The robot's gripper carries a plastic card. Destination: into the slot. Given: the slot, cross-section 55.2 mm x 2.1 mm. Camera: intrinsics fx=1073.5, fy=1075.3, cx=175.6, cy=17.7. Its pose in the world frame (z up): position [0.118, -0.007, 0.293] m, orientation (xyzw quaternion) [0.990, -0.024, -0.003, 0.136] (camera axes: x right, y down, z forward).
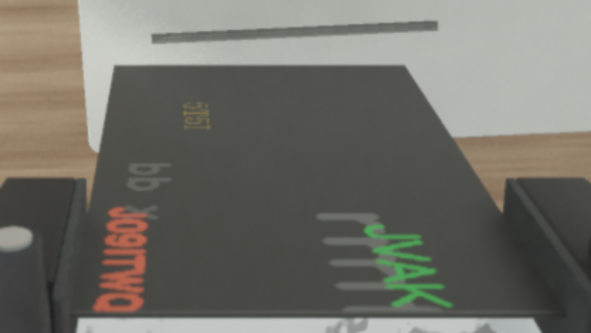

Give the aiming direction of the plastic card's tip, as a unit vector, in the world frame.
[0.00, 0.00, -1.00]
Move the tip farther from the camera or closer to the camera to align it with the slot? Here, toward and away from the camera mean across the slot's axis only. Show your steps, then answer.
Tip at (259, 66), slot at (294, 32)
Gap along the axis ≈ 8.5 mm
Pushed straight in, it lands at (256, 53)
Its miss has a component of 8.9 px farther from the camera
Scale that way ≈ 4.95 px/mm
Offset = 8.9 / 4.95 = 1.8 mm
Final answer: closer
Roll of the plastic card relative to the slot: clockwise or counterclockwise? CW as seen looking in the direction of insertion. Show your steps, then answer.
Across its tip, its midline runs from (121, 66) to (397, 66)
Matched to the slot, that would run from (121, 73) to (397, 60)
So it's rolled about 3° clockwise
Final answer: clockwise
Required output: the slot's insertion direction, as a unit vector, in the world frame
[0.00, 0.00, -1.00]
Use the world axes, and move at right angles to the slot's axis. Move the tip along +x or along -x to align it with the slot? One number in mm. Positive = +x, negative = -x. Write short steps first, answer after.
Move right ≈ 8.2 mm, along [0.97, 0.25, 0.00]
Move farther from the camera ≈ -1.8 mm, along [0.25, -0.97, 0.00]
x: 8.2 × 0.97 + -1.8 × 0.25 = 7.5 mm
Final answer: 7.5
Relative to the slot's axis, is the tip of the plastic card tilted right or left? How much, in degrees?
0 degrees
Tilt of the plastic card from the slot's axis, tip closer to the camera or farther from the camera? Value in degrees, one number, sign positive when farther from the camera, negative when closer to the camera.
0
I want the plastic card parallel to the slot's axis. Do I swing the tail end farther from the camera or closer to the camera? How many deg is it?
0 degrees
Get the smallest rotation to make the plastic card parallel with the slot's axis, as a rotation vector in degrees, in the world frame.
[0, 0, 0]
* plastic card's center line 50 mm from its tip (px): (285, 178)
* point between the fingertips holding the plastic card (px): (294, 219)
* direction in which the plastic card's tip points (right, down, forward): [0.00, -0.27, 0.96]
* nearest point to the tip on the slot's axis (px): (299, 45)
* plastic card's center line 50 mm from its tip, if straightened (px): (285, 178)
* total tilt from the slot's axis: 0 degrees
